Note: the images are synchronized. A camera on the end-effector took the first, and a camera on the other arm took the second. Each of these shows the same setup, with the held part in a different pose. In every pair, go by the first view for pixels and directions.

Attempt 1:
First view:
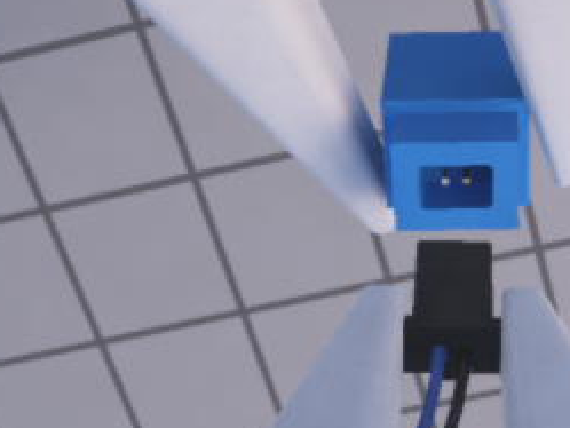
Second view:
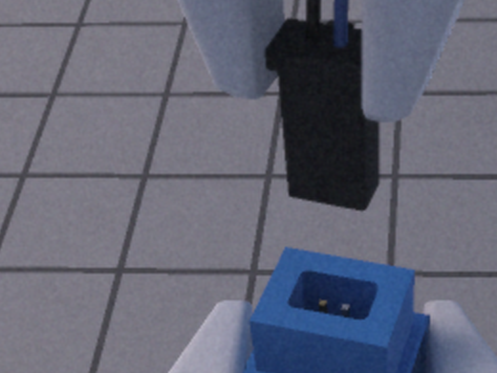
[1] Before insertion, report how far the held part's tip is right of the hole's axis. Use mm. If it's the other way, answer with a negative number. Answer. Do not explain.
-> 0
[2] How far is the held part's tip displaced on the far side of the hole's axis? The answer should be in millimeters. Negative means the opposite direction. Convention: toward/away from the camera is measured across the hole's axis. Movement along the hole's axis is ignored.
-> 2
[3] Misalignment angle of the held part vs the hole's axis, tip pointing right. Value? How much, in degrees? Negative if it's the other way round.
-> 0
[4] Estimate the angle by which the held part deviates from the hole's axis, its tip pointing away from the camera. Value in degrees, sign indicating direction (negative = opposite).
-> 0
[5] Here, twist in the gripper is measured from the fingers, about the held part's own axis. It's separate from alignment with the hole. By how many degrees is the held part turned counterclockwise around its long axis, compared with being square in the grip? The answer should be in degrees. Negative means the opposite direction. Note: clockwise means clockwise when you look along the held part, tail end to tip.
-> 0
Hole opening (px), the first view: [455, 187]
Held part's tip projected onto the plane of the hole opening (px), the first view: [455, 201]
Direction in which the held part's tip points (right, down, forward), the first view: [0.00, -0.54, 0.84]
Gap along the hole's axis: 13 mm

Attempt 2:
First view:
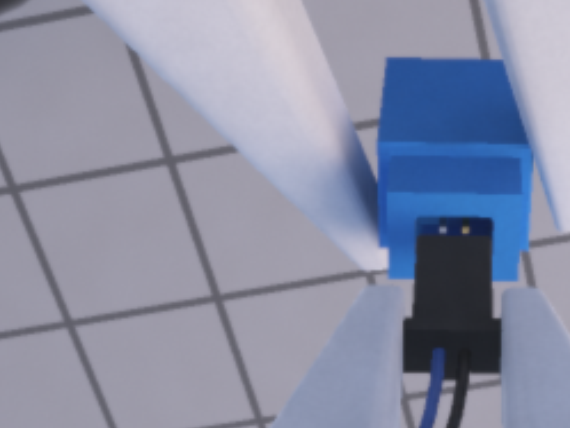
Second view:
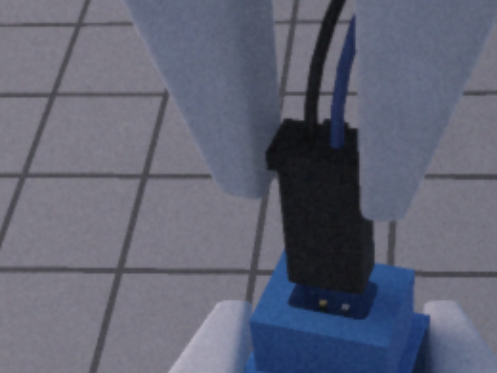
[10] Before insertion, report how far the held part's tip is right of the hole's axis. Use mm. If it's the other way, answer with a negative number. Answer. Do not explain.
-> 0
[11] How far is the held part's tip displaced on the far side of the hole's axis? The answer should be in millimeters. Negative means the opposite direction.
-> 0
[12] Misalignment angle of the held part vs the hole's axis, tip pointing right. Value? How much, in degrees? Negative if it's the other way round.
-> 0
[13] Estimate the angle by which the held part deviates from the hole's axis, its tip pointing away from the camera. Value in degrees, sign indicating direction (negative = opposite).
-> 0
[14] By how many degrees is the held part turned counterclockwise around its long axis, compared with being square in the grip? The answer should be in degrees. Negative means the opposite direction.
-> 0
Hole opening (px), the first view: [454, 237]
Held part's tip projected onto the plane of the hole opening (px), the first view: [454, 236]
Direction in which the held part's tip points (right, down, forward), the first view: [0.00, -0.59, 0.81]
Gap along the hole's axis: 3 mm

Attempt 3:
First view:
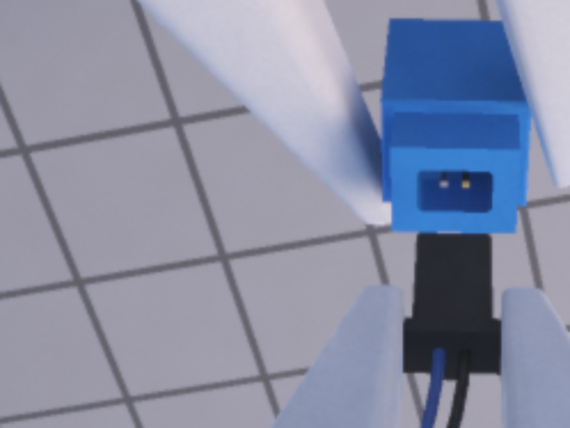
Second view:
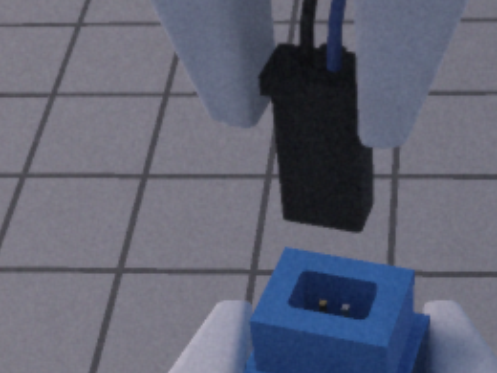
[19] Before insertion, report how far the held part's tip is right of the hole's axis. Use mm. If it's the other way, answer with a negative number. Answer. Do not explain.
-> 0
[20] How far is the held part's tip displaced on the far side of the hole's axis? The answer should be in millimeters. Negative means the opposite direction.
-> 0
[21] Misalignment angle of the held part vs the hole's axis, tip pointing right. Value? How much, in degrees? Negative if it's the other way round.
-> 0
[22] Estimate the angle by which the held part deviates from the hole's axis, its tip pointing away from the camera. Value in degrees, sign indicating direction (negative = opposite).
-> 0
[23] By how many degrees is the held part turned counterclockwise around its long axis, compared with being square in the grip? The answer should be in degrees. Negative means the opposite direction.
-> 0
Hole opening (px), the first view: [454, 191]
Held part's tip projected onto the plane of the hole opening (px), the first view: [454, 191]
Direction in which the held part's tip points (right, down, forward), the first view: [0.00, -0.61, 0.80]
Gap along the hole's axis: 11 mm
